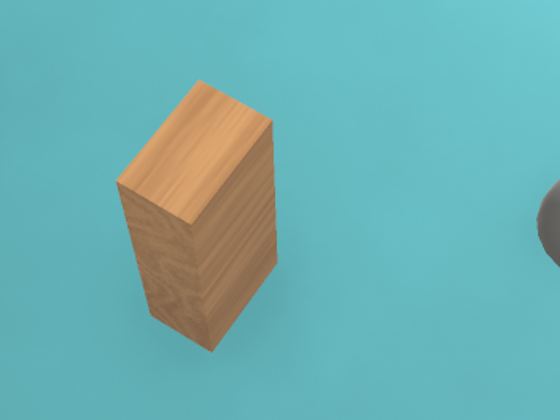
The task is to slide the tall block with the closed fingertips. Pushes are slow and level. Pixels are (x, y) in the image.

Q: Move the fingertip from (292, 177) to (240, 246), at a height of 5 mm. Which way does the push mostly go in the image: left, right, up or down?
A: down

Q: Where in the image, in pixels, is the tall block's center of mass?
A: (205, 226)

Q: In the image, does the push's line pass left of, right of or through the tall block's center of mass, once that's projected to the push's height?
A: Through it

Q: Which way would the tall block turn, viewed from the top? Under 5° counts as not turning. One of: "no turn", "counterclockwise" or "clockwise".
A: no turn
